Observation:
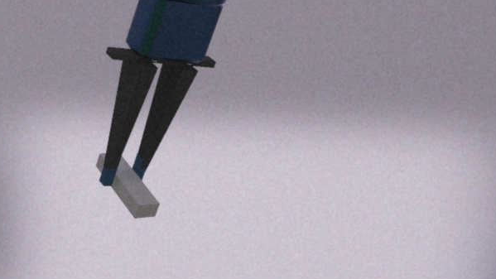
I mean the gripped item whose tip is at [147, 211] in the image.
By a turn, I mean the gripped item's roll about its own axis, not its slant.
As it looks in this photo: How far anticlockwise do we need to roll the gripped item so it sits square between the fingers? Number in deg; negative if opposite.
-4
